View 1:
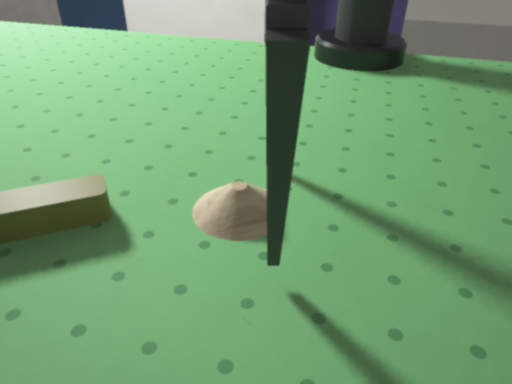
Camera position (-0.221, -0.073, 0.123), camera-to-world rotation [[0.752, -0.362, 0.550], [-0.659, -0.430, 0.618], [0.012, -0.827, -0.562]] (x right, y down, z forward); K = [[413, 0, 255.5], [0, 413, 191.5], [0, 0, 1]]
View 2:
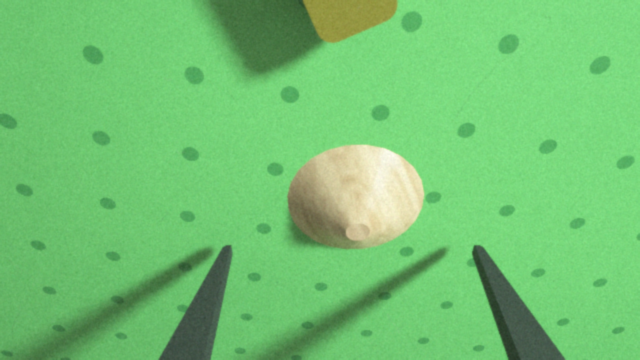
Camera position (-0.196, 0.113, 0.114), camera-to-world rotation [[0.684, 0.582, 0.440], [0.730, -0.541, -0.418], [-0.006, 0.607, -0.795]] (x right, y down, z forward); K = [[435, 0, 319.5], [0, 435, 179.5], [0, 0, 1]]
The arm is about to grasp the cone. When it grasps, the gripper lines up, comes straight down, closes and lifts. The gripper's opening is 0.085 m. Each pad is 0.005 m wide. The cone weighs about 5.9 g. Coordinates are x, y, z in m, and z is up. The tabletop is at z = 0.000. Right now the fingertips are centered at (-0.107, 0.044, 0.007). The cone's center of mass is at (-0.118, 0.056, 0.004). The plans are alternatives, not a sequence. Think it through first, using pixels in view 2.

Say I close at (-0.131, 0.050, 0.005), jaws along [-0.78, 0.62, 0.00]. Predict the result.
Open fingertips: (302, 76) and (326, 283)
Their height above the table: 0.005 m
Way in: clear.
The fingers overlap it by 0.005 m from their tips.
They meet a corner or a slope.
That's too steep for friction to hold.
Answer: It slips out as the fingers close.

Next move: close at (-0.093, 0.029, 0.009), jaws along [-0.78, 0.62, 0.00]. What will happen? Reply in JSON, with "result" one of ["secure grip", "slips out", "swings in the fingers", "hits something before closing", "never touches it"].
Open fingertips: (338, 205) and (349, 352)
Their height above the table: 0.009 m
Way in: a finger hits the cone at (345, 210).
Answer: {"result": "hits something before closing"}

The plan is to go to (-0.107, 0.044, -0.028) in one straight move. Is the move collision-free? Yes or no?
Path of the gripper's tip: (352, 248) to (347, 188)
Height above the table: 0.007 m to -0.028 m
After 0.007 m, a finger hits the table at (471, 238).
Answer: No
